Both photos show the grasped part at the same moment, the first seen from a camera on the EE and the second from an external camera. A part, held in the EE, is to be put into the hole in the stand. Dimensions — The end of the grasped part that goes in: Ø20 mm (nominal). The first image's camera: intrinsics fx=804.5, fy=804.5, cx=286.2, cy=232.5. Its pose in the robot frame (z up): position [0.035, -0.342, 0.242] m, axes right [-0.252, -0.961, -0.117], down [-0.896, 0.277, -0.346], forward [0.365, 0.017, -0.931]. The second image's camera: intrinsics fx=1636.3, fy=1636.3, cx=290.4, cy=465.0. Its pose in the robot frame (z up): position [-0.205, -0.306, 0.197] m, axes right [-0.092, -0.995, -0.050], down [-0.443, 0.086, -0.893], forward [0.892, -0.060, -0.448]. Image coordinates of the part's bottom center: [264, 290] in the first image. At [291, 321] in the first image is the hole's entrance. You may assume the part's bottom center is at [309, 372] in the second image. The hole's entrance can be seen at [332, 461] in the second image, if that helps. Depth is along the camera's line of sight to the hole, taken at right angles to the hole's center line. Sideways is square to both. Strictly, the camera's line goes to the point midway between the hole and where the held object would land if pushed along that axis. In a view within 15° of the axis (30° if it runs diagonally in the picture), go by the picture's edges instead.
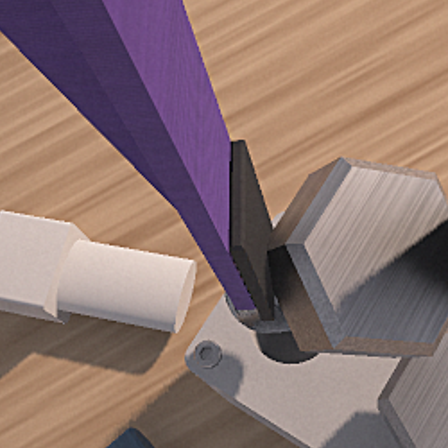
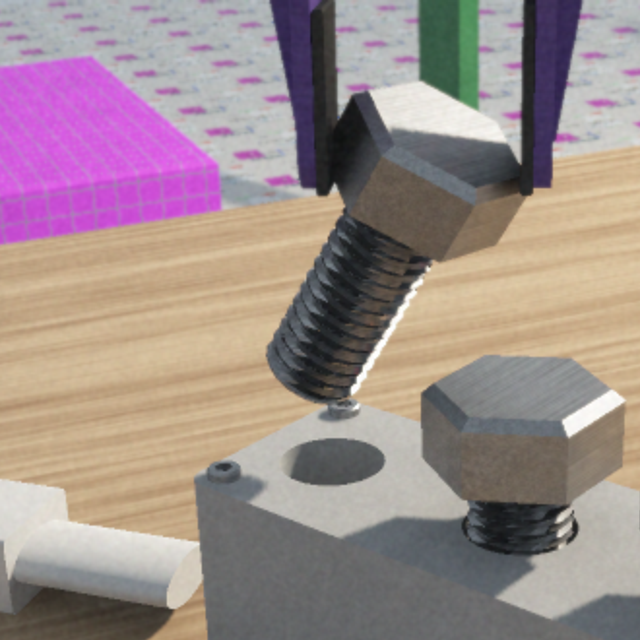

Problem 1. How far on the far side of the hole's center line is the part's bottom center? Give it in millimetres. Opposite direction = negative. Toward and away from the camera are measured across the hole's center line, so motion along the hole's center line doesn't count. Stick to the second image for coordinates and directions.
4
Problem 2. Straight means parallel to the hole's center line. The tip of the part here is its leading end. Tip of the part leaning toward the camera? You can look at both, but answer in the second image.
No
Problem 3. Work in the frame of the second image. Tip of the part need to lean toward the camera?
Yes
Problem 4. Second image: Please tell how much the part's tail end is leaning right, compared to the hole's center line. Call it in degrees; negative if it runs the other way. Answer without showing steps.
27
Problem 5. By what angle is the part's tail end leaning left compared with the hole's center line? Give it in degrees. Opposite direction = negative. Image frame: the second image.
-27
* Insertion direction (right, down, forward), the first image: [0.12, 0.35, 0.93]
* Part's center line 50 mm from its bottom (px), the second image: [424, 173]
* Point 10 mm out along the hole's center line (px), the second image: [330, 416]
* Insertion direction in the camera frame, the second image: [0.05, 0.89, 0.45]
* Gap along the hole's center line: 18 mm
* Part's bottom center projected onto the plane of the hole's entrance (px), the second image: [313, 454]
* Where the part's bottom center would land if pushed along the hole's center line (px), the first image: [274, 310]
